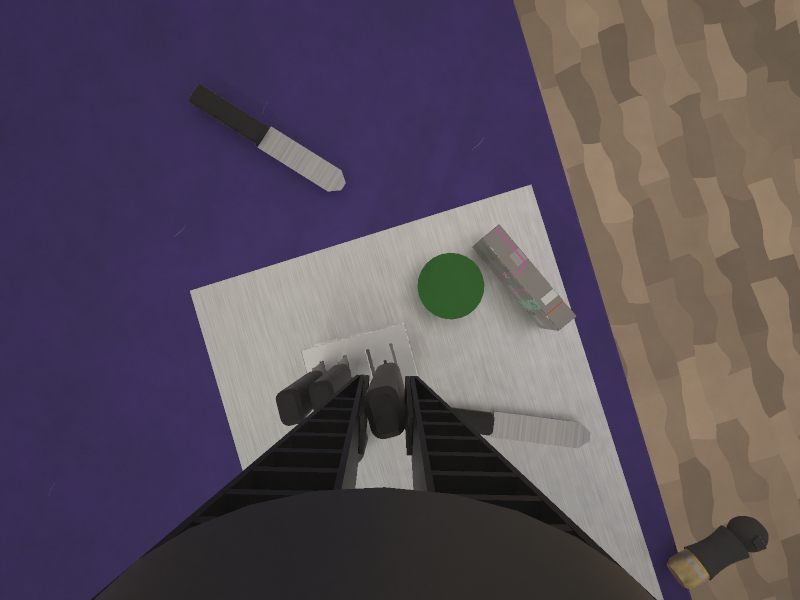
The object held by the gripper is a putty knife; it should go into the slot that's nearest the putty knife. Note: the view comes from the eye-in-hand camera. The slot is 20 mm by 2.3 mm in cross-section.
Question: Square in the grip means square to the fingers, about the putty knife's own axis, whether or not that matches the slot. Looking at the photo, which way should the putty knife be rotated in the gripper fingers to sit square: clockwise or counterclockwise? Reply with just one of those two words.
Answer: clockwise
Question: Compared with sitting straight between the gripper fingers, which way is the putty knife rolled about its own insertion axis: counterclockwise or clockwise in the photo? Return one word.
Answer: counterclockwise
